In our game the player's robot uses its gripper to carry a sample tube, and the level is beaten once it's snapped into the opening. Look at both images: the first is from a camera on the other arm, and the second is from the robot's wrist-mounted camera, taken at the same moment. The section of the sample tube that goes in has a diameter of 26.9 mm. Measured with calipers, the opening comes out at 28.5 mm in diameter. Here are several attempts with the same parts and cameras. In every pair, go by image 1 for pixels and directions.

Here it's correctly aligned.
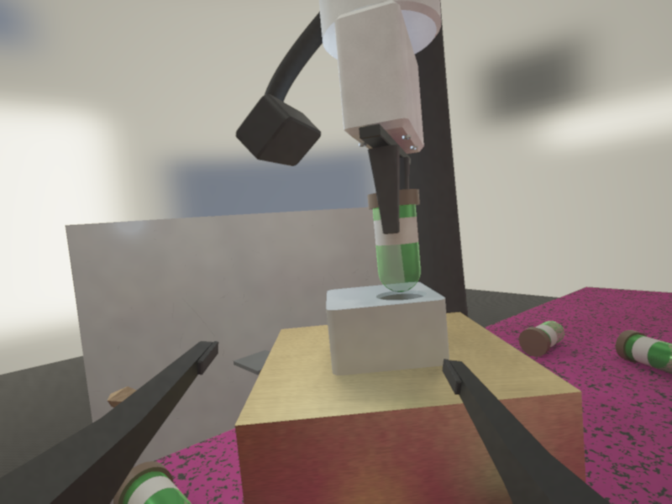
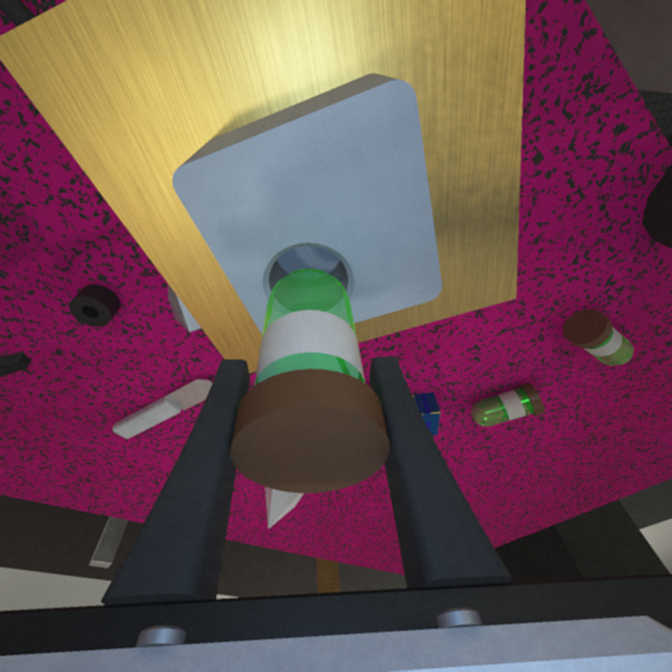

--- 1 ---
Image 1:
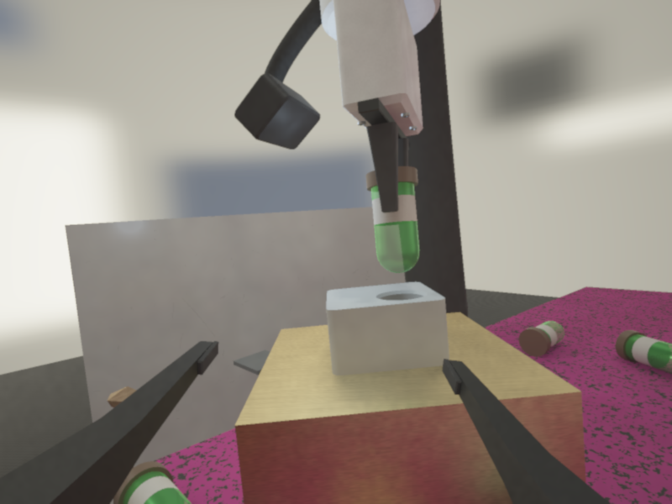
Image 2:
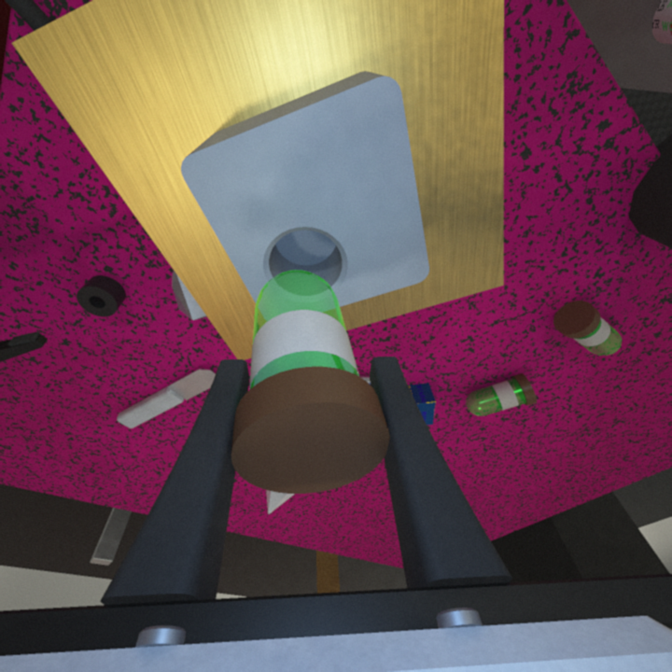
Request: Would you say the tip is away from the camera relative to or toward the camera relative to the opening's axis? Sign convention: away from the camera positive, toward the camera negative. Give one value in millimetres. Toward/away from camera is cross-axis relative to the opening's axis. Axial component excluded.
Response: -4
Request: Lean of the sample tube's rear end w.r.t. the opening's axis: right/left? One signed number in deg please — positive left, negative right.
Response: 0
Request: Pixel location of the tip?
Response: (399, 272)
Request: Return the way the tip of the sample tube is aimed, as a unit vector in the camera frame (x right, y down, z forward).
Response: [0.08, 1.00, -0.01]

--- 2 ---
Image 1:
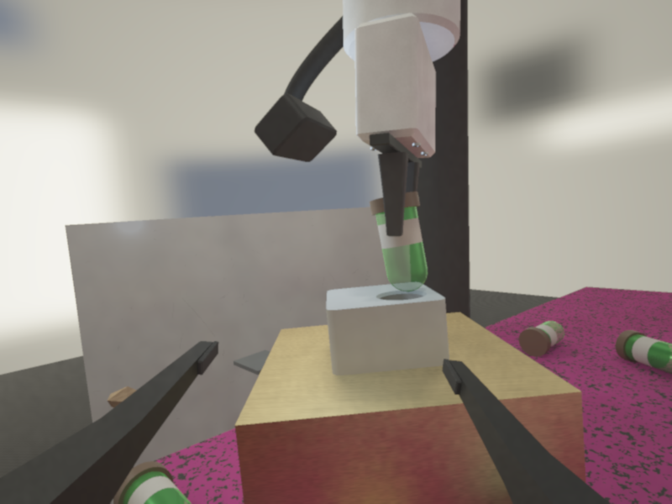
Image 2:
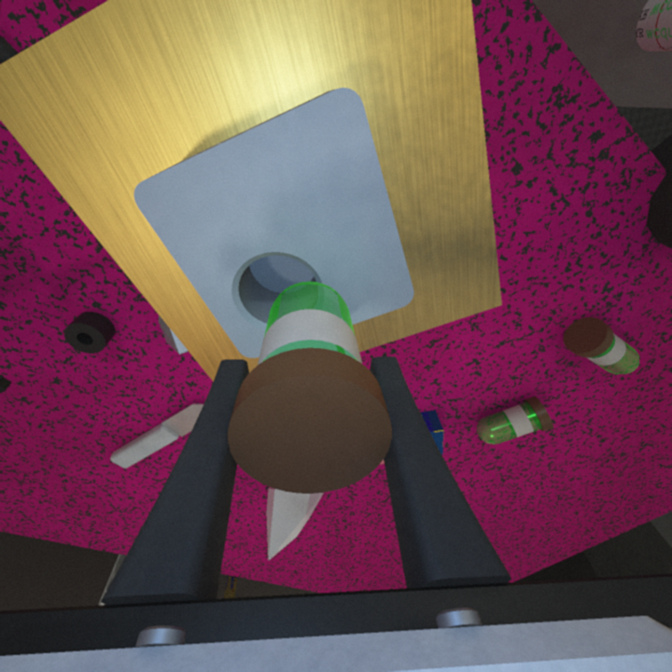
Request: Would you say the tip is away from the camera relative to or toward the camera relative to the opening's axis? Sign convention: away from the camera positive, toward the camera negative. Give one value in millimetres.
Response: 10
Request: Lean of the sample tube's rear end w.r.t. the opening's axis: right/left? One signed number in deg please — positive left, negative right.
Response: 6
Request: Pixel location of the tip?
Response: (410, 290)
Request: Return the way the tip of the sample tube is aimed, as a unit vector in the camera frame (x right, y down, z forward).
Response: [0.19, 0.98, 0.03]

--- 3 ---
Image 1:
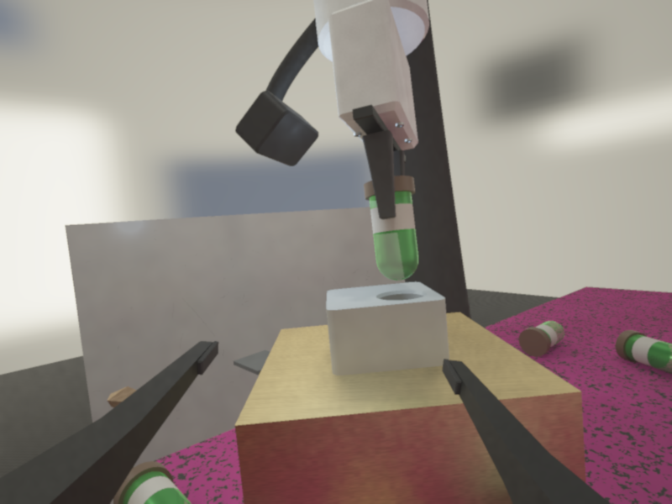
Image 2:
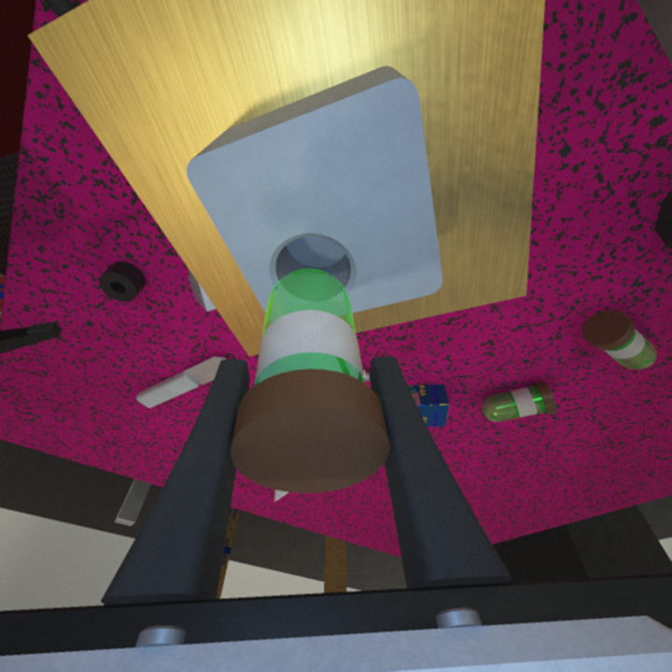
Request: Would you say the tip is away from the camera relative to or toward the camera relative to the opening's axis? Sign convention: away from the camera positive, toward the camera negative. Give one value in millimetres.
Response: -1
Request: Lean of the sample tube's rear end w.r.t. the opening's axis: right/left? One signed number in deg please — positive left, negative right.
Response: 2
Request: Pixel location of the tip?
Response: (399, 279)
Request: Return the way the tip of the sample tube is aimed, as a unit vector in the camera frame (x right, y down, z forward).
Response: [0.11, 0.99, -0.03]

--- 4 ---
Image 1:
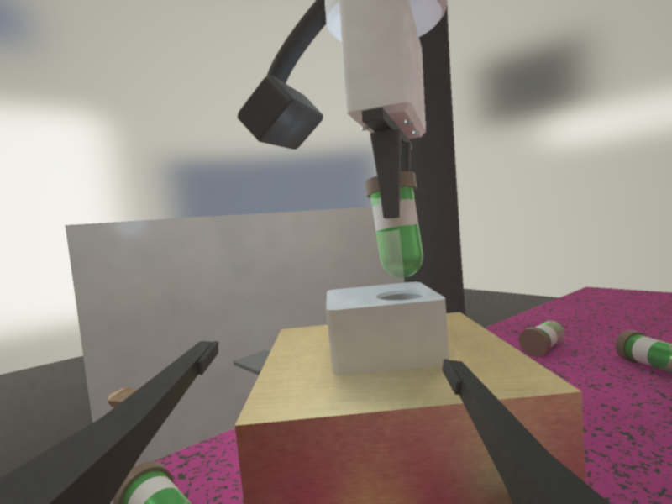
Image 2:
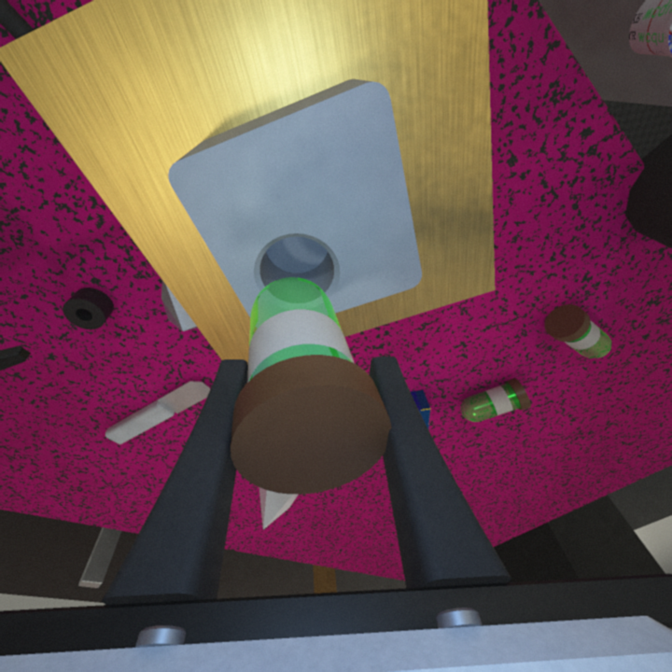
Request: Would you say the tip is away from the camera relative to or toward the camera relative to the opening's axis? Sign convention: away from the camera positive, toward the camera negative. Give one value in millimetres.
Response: -4
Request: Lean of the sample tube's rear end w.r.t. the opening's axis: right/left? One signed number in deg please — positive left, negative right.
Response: 4
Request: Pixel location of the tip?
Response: (404, 277)
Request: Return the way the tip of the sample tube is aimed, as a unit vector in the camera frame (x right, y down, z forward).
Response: [0.14, 0.99, -0.04]
